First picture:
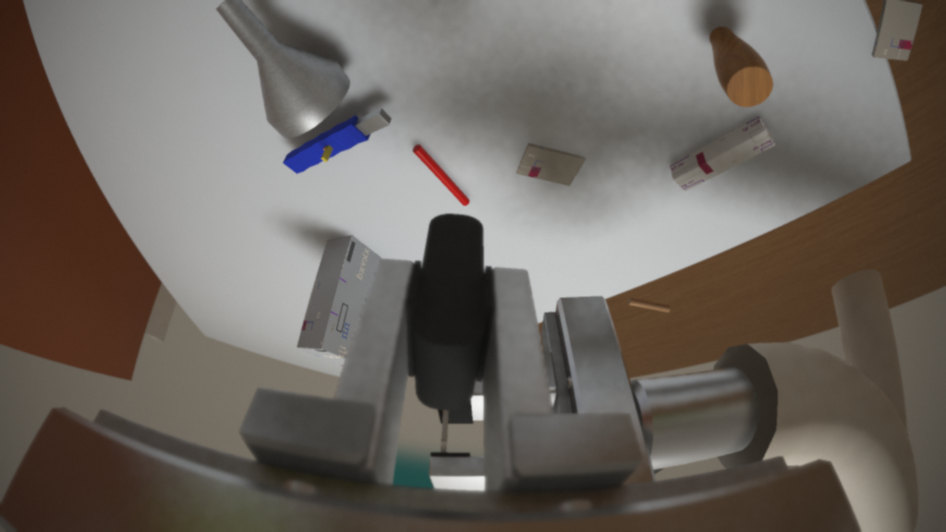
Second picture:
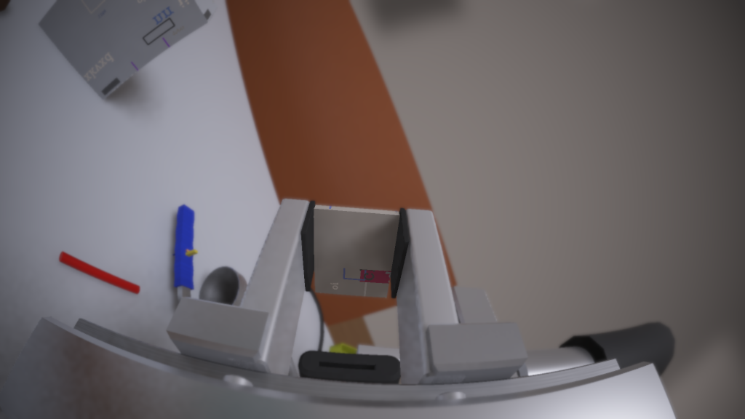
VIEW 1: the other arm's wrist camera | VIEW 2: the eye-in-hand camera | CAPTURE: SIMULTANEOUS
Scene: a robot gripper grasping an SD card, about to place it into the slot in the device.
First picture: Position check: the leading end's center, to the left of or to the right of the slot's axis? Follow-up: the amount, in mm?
0.0 mm
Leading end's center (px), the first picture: (445, 412)
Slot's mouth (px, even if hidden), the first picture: (451, 337)
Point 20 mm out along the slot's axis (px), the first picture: (448, 377)
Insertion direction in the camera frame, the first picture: [0.09, -0.77, -0.64]
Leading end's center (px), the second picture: (351, 293)
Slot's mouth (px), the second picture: (346, 365)
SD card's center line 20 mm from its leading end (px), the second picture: (354, 245)
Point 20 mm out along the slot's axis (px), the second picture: (348, 338)
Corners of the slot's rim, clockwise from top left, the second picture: (319, 360), (375, 364), (375, 369), (318, 365)
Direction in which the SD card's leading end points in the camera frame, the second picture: [-0.09, 0.88, 0.46]
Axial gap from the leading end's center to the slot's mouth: 44.2 mm
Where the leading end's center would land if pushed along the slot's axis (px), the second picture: (346, 365)
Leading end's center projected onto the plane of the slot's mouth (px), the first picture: (451, 337)
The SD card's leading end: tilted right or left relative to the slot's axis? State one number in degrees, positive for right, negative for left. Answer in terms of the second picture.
0
